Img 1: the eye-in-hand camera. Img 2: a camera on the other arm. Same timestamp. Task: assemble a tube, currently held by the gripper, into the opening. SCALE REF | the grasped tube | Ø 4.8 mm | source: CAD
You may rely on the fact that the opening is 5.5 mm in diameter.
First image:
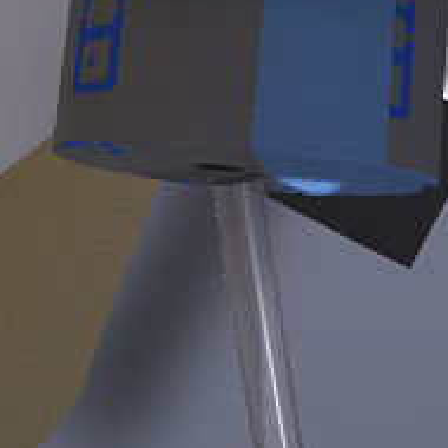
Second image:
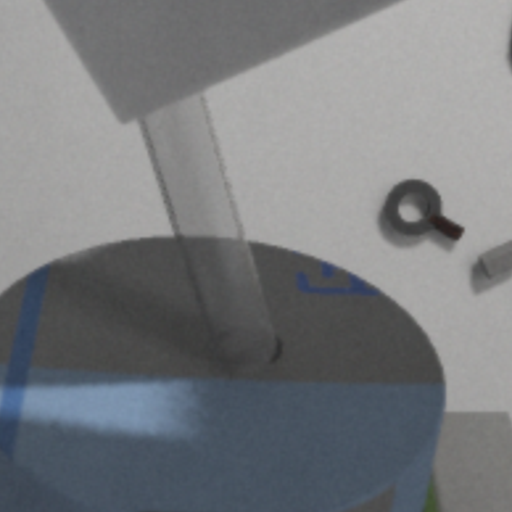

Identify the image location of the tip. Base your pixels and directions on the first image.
(237, 179)

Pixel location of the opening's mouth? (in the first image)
(219, 167)

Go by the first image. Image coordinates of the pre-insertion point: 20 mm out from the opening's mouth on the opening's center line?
(202, 380)

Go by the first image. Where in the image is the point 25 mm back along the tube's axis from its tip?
(275, 425)

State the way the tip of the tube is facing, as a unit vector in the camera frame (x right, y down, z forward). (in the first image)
[-0.12, -0.99, -0.04]

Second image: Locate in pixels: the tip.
(245, 349)

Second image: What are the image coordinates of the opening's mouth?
(248, 346)

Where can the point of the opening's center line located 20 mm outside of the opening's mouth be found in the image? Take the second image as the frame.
(270, 124)

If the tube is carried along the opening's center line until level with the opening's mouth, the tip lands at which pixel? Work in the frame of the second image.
(244, 359)

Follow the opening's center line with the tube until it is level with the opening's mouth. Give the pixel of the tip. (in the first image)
(237, 169)

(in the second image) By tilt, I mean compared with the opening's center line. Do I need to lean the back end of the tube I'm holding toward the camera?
No.

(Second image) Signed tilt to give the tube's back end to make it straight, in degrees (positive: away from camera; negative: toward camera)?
+13°

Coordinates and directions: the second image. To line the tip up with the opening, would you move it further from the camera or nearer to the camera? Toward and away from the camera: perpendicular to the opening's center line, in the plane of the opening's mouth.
Further

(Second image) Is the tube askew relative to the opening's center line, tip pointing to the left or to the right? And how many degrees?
Right, 15 degrees

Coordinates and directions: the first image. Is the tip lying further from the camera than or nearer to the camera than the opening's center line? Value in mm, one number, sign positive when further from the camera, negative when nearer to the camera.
0.1

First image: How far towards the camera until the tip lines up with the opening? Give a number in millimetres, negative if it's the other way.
0.1
